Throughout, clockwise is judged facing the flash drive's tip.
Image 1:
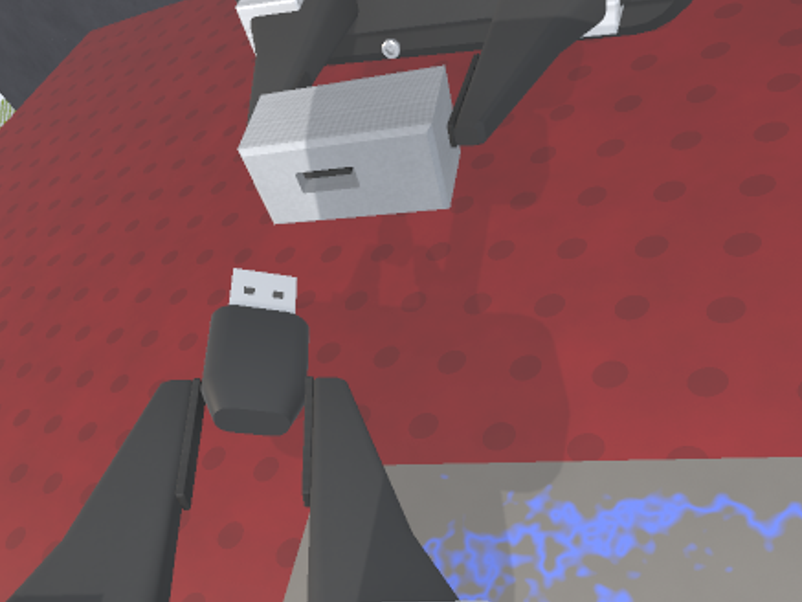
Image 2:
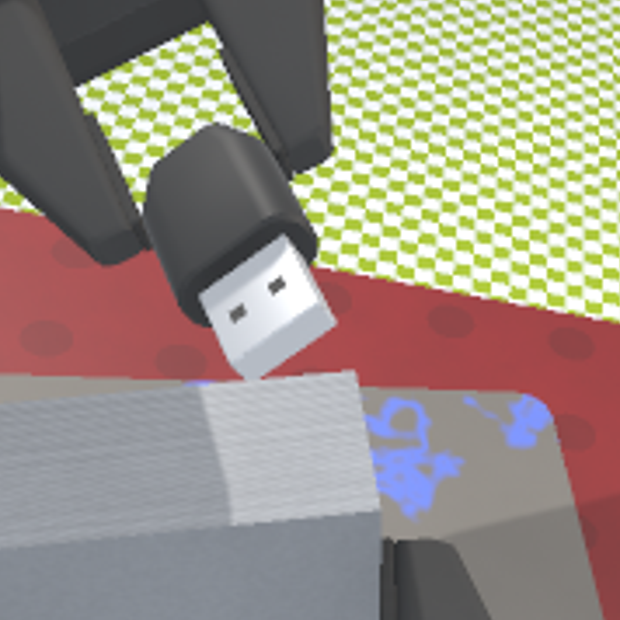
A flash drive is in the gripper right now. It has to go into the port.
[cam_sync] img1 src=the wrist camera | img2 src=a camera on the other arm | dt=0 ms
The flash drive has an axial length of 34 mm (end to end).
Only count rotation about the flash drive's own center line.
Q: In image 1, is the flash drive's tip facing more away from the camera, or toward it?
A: away

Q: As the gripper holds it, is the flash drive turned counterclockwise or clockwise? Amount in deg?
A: counterclockwise, 12°

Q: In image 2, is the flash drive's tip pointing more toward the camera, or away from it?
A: toward
